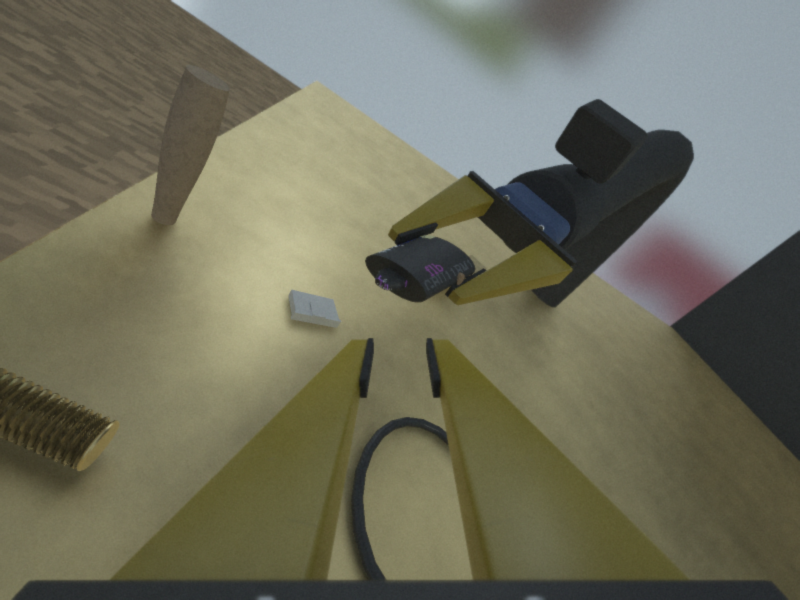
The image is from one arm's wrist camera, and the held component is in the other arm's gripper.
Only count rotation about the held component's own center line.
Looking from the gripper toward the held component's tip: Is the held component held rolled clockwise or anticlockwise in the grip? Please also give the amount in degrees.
Clockwise, 17°
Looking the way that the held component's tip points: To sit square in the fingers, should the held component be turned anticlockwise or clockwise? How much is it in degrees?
Anticlockwise, 17°
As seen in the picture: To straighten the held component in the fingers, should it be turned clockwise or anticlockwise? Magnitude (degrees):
Clockwise, 17°
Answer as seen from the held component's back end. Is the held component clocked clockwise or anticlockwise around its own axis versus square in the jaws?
Clockwise
